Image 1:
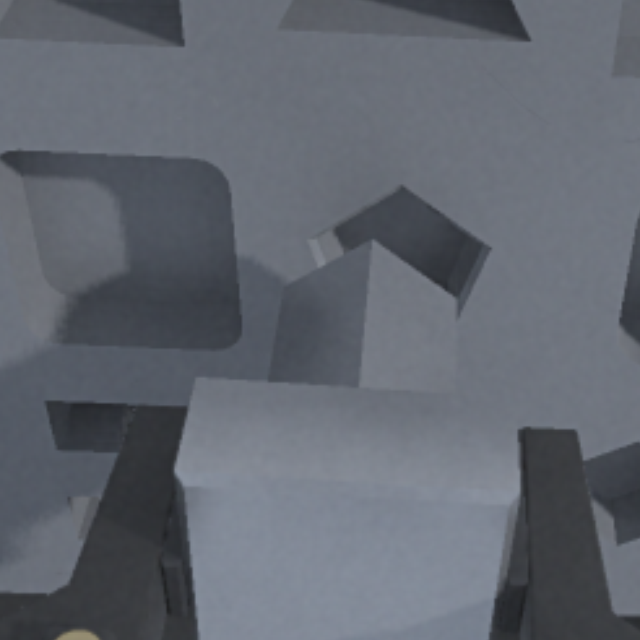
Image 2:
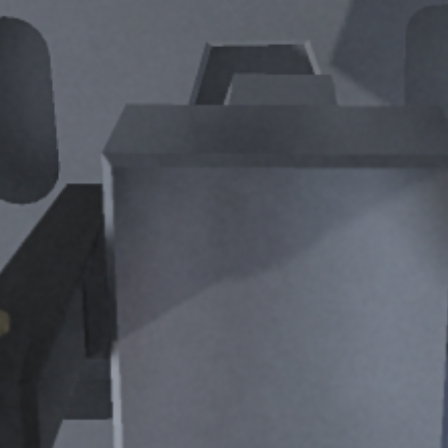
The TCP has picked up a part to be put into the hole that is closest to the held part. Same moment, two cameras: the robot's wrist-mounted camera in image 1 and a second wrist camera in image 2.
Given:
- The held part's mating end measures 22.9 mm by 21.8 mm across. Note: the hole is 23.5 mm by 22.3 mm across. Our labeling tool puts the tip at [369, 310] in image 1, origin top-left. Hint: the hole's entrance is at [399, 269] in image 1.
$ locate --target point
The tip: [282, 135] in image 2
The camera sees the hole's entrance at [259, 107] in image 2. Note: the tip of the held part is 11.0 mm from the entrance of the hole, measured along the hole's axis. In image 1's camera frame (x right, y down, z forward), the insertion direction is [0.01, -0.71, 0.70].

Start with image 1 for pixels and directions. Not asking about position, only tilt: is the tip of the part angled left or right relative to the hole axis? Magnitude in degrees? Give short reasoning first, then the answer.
Tip at [369, 310]
50 mm back along its center line: [345, 587]
If it were straight, that would be at [345, 587]
The difference has a component of 0.0 px right
At about 9.32 px/mm, that's 0.0 / 9.32 = 0.0 mm
Its rear end leans asin(0.0 / 50) = 0° that way
=> 0°
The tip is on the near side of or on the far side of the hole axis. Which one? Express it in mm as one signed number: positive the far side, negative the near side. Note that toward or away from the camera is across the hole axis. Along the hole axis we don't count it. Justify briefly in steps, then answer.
Image 1: tip at [369, 310], hole at [399, 269]
Image 2: tip at [282, 135], hole at [259, 107]
Let g be the gap along the axis, d the offset away from image 1's camera, and s the offset to the right in image 1
s ≈ -3.6 mm
In image 1 it looks 5.7 mm out along the axis: 0.57 g + 0.82 d + 0.01 s = 5.7
In image 2 it looks 3.8 mm out along the axis: 0.32 g - 0.95 d + 0.04 s = 3.8
Solving: g = 10.8 mm, d = -0.5 mm
=> -0.5
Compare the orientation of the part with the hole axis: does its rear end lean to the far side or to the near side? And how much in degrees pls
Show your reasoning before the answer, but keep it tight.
If it were straight, the part would be seen about 36° from end-on
It's seen about 36° from end-on
Its rear end leans 36 - 36 = 0°
=> 0°
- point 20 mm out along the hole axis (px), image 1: [393, 356]
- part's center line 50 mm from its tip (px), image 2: [282, 311]
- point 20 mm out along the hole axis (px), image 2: [256, 153]
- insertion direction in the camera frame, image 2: [0.00, -0.25, 0.97]
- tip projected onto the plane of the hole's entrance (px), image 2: [282, 111]
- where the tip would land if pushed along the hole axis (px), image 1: [373, 263]
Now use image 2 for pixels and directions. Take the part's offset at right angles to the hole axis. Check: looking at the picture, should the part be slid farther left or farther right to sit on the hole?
Farther left
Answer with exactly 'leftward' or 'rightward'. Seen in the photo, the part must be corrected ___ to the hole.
leftward
